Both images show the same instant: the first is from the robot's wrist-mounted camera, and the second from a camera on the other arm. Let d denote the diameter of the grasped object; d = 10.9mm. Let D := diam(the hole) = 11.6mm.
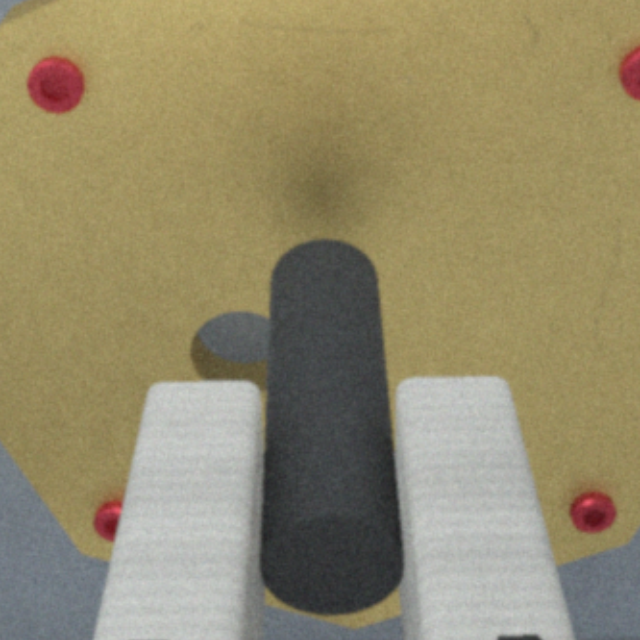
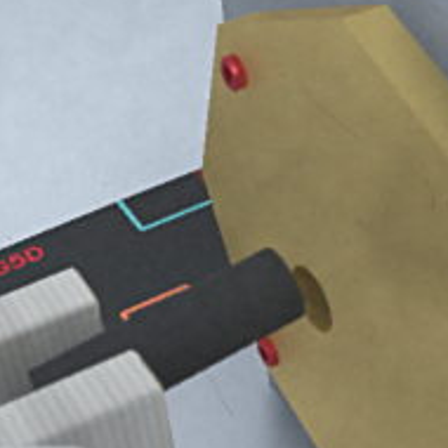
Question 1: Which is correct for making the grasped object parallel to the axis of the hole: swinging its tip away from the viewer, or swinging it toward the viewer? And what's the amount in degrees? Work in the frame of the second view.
3 degrees away
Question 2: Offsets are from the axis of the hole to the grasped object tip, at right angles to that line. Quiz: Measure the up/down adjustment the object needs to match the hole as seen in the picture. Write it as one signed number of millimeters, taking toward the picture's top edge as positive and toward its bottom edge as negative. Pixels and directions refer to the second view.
-4 mm
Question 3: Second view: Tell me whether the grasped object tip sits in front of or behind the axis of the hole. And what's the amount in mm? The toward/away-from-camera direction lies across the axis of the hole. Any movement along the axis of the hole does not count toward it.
17 mm in front
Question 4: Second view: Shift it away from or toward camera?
Away
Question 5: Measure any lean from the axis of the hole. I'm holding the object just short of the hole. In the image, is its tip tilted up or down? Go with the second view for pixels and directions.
Up
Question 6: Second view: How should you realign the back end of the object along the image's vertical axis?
Tilt it up
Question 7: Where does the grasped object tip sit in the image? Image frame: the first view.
(324, 284)
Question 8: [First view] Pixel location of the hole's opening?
(241, 354)
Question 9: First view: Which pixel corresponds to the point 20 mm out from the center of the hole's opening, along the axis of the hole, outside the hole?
(230, 469)
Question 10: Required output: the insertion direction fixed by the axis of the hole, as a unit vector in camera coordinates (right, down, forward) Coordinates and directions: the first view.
[-0.01, -0.49, 0.87]
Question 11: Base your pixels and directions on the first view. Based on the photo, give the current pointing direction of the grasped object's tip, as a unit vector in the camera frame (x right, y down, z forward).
[-0.01, -0.55, 0.83]
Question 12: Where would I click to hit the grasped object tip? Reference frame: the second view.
(283, 282)
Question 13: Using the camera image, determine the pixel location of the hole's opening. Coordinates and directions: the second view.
(311, 299)
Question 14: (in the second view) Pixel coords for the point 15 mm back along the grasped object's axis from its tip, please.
(189, 332)
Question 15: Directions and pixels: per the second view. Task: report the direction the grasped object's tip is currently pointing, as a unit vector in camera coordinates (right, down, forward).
[0.83, -0.46, 0.32]
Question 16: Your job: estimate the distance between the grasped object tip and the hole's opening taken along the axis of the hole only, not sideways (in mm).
10
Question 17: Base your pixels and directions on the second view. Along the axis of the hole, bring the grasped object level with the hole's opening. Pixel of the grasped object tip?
(341, 256)
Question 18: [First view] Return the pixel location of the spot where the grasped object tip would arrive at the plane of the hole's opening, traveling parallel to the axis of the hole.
(323, 238)
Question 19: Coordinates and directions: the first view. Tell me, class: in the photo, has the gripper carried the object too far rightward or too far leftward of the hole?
It has carried it too far rightward.
